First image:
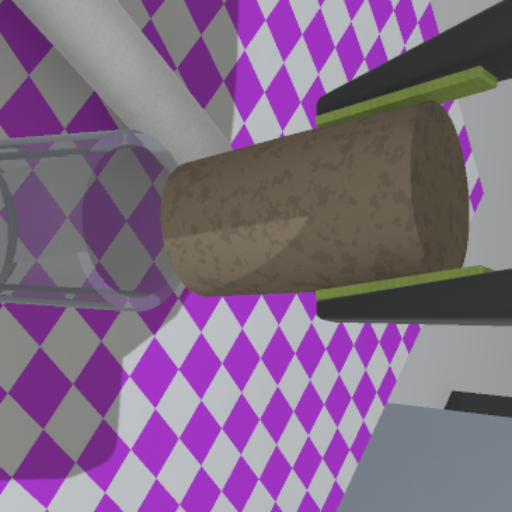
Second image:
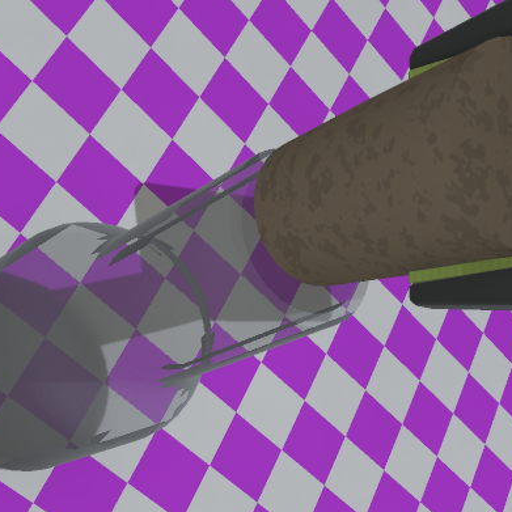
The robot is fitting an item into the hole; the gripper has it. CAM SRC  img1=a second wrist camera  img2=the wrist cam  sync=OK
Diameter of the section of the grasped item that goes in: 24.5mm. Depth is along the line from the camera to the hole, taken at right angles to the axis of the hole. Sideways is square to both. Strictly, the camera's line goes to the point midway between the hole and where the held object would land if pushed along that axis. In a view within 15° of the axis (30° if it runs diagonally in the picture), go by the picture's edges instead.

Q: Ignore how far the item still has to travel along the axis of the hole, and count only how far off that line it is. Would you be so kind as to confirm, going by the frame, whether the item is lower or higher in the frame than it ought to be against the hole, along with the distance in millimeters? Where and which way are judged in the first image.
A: Lower, 1.2 mm
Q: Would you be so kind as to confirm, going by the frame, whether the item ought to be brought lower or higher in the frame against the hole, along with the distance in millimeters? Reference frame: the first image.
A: Higher, 1.2 mm
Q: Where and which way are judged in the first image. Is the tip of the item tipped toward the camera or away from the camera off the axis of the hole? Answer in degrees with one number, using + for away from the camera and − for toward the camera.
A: -5.8
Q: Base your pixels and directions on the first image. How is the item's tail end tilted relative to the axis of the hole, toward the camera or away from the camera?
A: away
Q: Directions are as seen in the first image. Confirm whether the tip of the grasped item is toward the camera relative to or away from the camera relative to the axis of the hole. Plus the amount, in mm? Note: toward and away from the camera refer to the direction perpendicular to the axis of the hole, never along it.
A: away, 5.4 mm
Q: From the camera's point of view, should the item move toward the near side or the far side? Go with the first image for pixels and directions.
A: Toward the near side.
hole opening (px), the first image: [137, 222]
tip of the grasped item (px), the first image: [200, 230]
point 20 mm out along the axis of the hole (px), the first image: [230, 222]
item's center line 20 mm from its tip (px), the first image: [304, 214]
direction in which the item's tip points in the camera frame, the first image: [-0.88, 0.00, 0.48]
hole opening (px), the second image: [303, 238]
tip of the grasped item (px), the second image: [314, 213]
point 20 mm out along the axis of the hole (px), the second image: [389, 197]
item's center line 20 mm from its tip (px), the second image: [401, 186]
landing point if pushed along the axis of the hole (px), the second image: [277, 232]
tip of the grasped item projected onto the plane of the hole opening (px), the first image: [158, 230]
